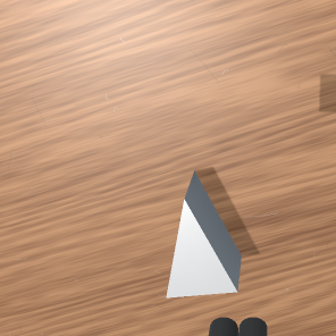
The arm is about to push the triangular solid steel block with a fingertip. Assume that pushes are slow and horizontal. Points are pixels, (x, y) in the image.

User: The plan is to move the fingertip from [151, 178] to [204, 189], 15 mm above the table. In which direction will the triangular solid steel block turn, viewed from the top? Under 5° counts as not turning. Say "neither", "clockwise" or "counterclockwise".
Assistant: clockwise

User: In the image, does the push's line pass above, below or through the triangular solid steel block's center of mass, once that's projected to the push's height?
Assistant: Above it

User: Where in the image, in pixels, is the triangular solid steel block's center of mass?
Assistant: [200, 246]

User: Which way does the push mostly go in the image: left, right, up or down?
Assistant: right
